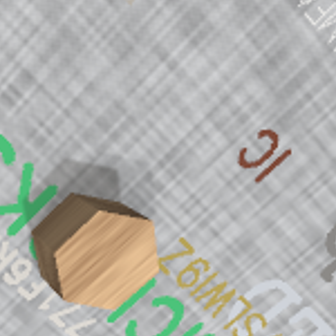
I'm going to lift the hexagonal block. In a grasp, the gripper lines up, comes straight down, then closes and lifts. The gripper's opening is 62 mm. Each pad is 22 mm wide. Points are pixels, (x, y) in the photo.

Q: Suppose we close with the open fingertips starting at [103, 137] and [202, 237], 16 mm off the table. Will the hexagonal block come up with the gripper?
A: No.
